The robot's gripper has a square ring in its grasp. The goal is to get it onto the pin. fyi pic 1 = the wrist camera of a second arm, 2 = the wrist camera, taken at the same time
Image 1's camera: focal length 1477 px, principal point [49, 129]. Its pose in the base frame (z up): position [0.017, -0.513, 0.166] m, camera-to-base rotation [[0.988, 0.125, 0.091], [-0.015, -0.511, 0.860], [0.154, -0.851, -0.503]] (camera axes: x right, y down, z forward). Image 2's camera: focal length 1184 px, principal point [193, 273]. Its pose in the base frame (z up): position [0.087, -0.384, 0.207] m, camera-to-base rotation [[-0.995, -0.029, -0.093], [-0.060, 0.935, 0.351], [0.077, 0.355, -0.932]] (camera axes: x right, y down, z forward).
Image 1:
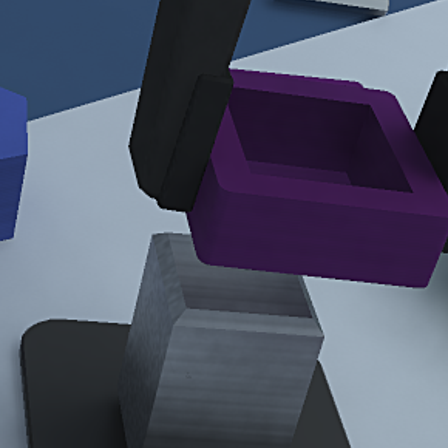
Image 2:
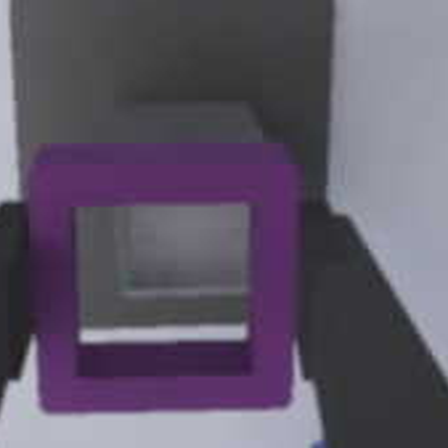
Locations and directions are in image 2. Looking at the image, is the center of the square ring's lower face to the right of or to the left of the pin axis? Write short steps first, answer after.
Leading end at [163, 261], pin at [194, 228]
Gap along the axis ≈ 12.7 mm
Pushed straight on, it lands at [158, 232]
Its miss has a component of 36.0 px left
Scale that way ≈ 6.55 px/mm
Offset = 36.0 / 6.55 = 5.5 mm
So: Left
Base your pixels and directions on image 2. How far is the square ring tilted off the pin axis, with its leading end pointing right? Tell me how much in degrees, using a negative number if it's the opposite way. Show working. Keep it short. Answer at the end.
Leading end at [163, 261]
10 mm back along its center line: [164, 286]
If it were straight, that would be at [167, 287]
The difference has a component of 2.2 px left
At about 7.43 px/mm, that's 2.2 / 7.43 = 0.3 mm
Its back end leans asin(0.3 / 10) = 2° that way, so its leading end points right
So: 2
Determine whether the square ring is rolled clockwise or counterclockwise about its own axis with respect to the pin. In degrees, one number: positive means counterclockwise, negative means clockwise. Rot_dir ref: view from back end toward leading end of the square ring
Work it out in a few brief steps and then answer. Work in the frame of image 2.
Across its leading end, its midline runs from [40, 263] to [285, 259]
Matched to the pin, that would run from [40, 263] to [285, 259]
So it's rolled about 0°
So: 0
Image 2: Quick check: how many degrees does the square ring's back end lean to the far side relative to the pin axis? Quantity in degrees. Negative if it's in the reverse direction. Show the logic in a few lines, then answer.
Leading end at [163, 261]
10 mm back along its center line: [164, 286]
If it were straight, that would be at [167, 287]
The difference has a component of 1.7 px to the near side
At about 6.9 px/mm, that's 1.7 / 6.9 = 0.2 mm
Its back end leans asin(0.2 / 10) = 1° that way, so its leading end points to the far side
So: -1
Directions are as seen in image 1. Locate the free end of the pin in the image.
[237, 273]
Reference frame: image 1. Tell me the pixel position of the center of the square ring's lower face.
[290, 207]
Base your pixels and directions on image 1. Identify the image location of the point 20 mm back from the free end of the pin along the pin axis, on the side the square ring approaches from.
[267, 166]
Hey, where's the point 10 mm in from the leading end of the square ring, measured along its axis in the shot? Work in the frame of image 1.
[308, 153]
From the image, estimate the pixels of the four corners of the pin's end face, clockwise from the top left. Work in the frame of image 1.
[167, 232], [285, 242], [312, 318], [186, 308]
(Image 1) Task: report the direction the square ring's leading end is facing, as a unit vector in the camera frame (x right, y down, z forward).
[-0.19, 0.84, 0.51]
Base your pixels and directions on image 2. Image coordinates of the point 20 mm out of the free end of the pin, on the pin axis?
[205, 274]
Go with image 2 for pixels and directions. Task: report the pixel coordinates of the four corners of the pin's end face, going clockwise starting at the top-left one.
[128, 167], [259, 164], [257, 286], [131, 290]
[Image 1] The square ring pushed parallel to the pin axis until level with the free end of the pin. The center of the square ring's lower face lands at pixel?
[271, 274]
